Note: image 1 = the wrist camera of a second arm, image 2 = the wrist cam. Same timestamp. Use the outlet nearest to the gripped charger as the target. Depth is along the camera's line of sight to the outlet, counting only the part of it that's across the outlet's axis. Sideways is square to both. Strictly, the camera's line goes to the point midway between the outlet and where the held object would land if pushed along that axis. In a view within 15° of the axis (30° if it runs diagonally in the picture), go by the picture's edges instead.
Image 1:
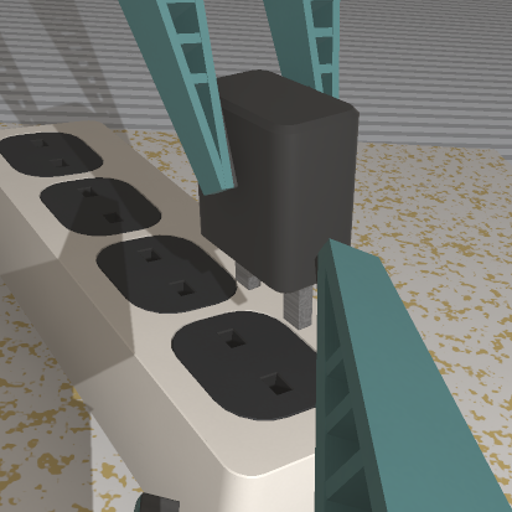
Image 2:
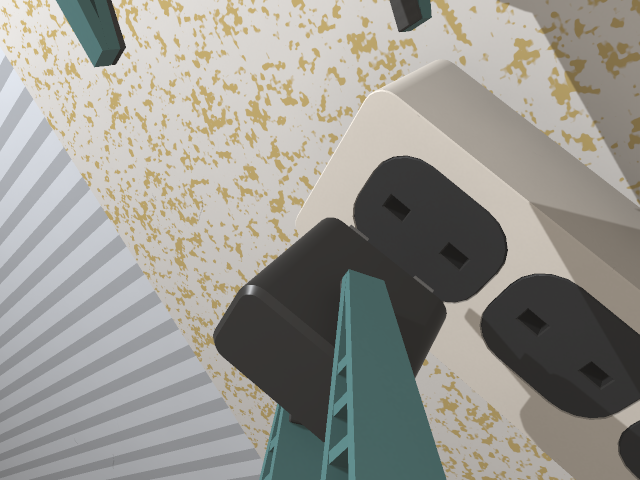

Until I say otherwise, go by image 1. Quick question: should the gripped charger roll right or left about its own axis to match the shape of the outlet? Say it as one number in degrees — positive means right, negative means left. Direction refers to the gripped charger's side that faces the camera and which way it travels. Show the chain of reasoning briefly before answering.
Across its tip, its midline runs from (265, 305) to (278, 300)
Matched to the outlet, that would run from (265, 305) to (278, 300)
So it's rolled about 0°
=> 0

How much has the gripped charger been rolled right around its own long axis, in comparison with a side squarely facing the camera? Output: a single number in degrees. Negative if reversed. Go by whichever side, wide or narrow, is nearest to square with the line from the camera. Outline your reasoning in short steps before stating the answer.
Across its tip, its midline runs from (265, 305) to (278, 300)
Square to the camera, that would run from (264, 302) to (279, 302)
So it's rolled about 35° right
=> 35

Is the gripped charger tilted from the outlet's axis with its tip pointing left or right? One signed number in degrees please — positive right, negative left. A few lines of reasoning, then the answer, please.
Tip at (271, 302)
50 mm back along its center line: (271, 113)
If it were straight, that would be at (301, 113)
The difference has a component of 29.0 px left
At about 4.54 px/mm, that's 29.0 / 4.54 = 6.4 mm
Its rear end leans asin(6.4 / 50) = 7° that way, so its tip points right
=> 7

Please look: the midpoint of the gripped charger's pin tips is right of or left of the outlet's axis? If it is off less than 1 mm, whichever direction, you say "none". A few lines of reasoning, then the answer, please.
Tip at (271, 302), outlet at (253, 359)
Gap along the axis ≈ 19.2 mm
Pushed straight in, it lands at (262, 362)
Its miss has a component of 9.1 px right
Scale that way ≈ 3.69 px/mm
Offset = 9.1 / 3.69 = 2.5 mm
=> Right

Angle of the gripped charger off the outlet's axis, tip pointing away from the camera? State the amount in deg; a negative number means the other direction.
1

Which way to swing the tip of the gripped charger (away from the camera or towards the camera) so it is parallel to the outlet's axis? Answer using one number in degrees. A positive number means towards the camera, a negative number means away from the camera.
1

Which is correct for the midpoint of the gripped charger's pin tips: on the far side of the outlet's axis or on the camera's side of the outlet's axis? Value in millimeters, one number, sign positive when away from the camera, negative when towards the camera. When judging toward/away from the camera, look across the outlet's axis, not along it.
-0.4
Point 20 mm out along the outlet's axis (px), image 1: (262, 298)
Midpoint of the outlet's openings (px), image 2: (425, 232)
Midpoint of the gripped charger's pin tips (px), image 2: (388, 261)
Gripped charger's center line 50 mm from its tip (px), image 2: (306, 364)
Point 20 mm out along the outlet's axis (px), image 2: (395, 263)
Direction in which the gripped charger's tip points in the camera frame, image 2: [0.42, -0.39, 0.82]
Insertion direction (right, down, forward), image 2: [0.51, -0.42, 0.75]
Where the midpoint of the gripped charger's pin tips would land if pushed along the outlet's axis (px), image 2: (417, 232)

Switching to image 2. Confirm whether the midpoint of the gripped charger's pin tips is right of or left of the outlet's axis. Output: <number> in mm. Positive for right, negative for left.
-1.7

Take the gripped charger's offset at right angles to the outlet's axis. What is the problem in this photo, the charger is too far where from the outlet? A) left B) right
A
